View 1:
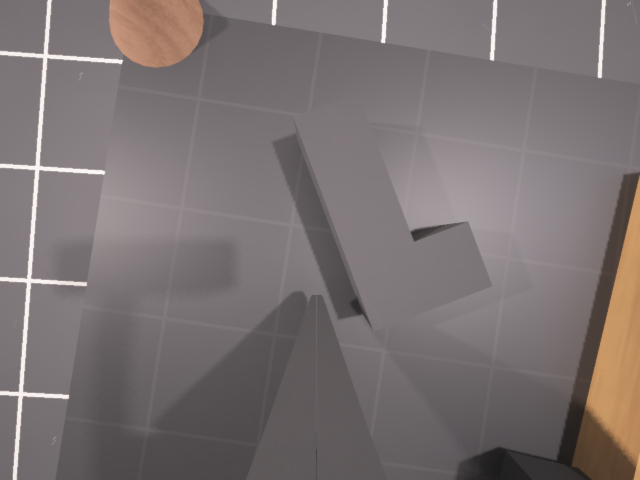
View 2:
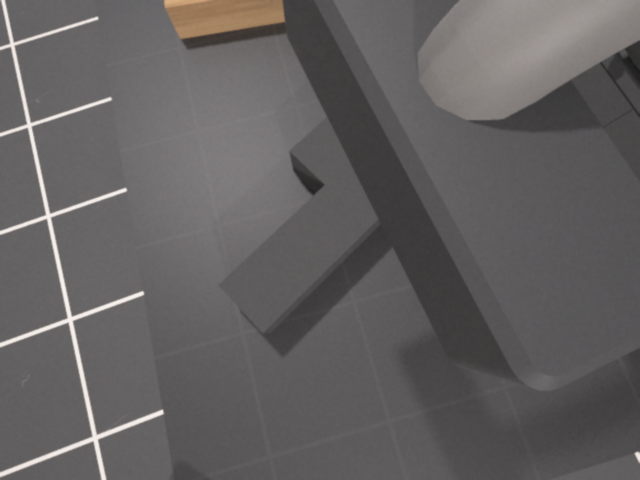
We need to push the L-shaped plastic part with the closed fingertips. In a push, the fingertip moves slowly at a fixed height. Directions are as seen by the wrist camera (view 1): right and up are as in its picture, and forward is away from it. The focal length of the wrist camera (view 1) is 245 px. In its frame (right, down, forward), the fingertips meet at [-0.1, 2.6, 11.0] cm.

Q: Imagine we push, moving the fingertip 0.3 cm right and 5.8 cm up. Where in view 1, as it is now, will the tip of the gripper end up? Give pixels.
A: [323, 169]

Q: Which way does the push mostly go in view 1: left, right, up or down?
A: up

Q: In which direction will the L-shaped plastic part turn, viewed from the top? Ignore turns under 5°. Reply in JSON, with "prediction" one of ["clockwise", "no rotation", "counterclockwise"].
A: {"prediction": "clockwise"}

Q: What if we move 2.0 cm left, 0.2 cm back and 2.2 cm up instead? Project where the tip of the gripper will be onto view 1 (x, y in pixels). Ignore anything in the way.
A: [272, 250]

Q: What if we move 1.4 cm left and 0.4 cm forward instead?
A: [287, 296]

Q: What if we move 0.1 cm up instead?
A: [316, 297]
